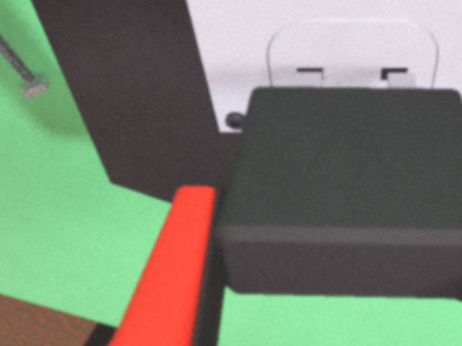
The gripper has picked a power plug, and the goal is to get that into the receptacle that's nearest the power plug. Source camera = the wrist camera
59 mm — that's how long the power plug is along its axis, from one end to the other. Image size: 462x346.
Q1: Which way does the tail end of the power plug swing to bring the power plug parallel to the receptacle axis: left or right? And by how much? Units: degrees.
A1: 0.7° right
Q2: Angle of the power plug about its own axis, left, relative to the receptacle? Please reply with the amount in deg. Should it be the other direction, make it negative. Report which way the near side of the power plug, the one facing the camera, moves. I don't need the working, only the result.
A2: 0.0
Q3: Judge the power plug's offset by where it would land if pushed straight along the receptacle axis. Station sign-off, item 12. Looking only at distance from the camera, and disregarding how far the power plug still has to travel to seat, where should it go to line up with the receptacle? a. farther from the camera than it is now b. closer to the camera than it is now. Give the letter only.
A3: a
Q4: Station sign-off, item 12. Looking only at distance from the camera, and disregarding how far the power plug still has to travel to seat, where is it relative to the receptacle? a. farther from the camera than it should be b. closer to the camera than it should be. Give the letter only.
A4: b
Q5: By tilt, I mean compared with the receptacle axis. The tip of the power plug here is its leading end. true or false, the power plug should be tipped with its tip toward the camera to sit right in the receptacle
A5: true
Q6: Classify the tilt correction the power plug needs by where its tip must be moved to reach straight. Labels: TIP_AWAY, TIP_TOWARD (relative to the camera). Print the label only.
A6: TIP_TOWARD
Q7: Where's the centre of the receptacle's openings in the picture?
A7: (351, 74)
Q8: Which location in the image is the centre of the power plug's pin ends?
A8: (354, 78)
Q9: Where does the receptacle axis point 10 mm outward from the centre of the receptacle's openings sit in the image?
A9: (352, 101)
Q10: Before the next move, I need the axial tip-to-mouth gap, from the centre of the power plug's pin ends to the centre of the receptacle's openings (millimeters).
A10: 10
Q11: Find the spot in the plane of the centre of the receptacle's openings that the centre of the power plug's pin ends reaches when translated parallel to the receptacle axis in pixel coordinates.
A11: (354, 51)
